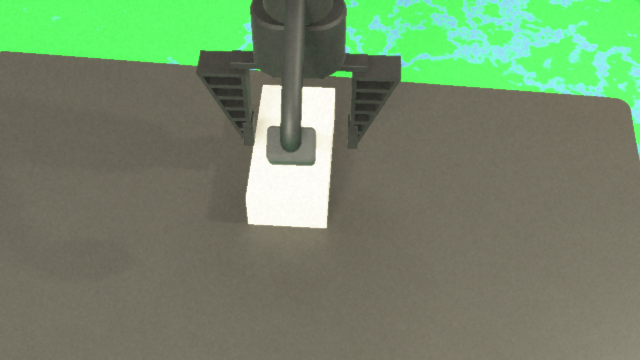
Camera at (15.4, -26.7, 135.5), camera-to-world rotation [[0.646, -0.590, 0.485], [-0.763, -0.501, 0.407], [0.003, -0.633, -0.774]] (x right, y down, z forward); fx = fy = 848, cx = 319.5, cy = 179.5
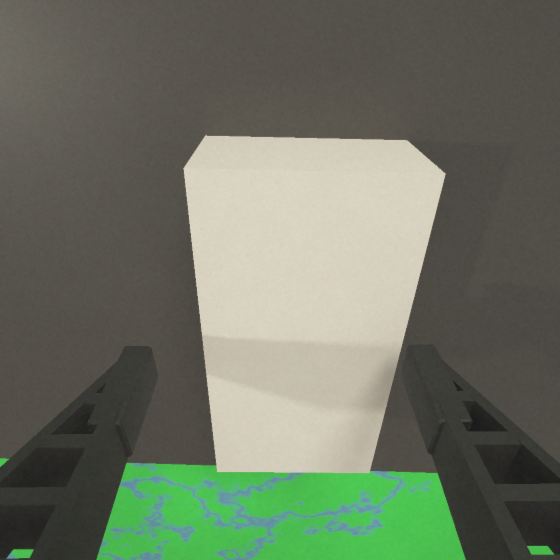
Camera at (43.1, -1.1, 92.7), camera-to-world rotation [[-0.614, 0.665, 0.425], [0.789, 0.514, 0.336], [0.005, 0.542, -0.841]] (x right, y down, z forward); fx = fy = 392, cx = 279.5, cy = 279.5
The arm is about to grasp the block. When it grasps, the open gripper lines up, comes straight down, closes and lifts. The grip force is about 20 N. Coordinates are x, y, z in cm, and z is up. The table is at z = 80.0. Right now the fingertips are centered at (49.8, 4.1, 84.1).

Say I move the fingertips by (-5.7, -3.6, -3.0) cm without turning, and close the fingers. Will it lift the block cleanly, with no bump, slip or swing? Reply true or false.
false

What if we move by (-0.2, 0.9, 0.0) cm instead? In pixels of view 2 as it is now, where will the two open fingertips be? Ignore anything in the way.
(184, 372) and (427, 370)

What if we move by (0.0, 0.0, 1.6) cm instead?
(140, 404) and (419, 402)
